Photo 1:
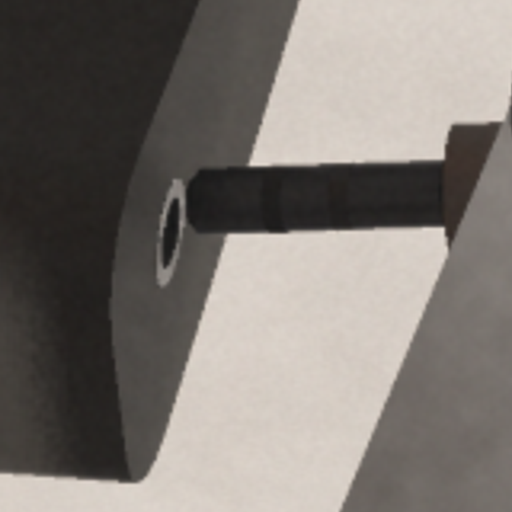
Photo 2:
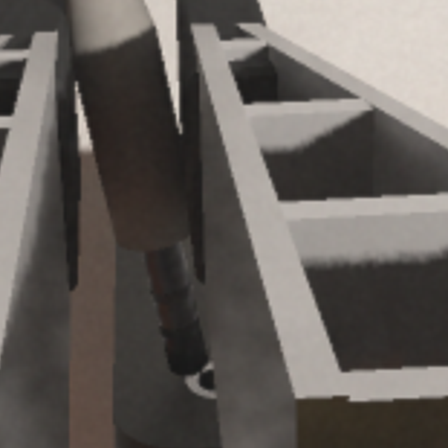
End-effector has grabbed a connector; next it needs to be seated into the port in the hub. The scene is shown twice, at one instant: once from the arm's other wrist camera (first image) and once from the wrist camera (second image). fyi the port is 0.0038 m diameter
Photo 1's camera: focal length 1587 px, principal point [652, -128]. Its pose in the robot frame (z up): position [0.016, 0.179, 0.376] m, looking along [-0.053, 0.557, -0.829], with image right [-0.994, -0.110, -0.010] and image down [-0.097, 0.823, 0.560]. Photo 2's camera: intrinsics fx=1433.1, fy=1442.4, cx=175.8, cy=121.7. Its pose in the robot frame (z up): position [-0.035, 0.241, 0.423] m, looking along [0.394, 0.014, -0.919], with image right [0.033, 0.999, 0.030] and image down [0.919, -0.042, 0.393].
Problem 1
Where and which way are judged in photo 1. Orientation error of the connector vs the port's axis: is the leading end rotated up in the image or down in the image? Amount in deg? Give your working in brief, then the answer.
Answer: Leading end at [192, 201]
10 mm back along its center line: [379, 195]
If it were straight, that would be at [381, 217]
The difference has a component of 21.8 px up in the image
At about 19.34 px/mm, that's 21.8 / 19.34 = 1.1 mm
Its rear end leans asin(1.1 / 10) = 6° that way, so its leading end points down in the image
Answer: Down, 6°

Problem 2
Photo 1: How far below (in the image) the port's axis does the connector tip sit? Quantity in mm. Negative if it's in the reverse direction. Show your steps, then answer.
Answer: Leading end at [192, 201], port at [170, 232]
Gap along the axis ≈ 1.3 mm
Pushed straight in, it lands at [167, 199]
Its miss has a component of 32.5 px up in the image
Scale that way ≈ 19.31 px/mm
Offset = 32.5 / 19.31 = 1.7 mm
Answer: -1.7

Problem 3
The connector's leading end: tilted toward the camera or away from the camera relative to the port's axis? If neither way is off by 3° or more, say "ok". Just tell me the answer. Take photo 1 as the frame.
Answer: Away

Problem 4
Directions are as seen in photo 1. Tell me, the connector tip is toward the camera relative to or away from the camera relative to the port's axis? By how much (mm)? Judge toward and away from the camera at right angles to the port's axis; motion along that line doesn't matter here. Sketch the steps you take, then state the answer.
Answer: Photo 1: leading end at [192, 201], port at [170, 232]
Photo 2: leading end at [190, 368], port at [218, 380]
Let g be the gap along the axis, d the offset away from photo 1's camera, and s the offset downward in photo 1
s ≈ -1.7 mm
In photo 1 it looks 0.9 mm out along the axis: 0.98 g + 0.21 d = 0.9
In photo 2 it looks -2.5 mm across the axis (right is positive): 0.71 d + 0.71 s = -2.5
Solving: g = 1.3 mm, d = -1.8 mm
Answer: Toward, 1.8 mm

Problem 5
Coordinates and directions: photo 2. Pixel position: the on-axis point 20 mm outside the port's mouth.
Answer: [213, 173]

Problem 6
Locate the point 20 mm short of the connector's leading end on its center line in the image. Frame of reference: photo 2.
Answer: [142, 165]

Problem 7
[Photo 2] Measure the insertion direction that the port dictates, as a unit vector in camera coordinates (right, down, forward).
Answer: [0.03, 0.92, 0.39]

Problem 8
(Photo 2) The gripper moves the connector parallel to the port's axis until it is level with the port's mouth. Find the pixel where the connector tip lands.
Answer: [190, 381]

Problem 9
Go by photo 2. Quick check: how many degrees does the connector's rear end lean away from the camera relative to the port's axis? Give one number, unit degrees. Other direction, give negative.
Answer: 0
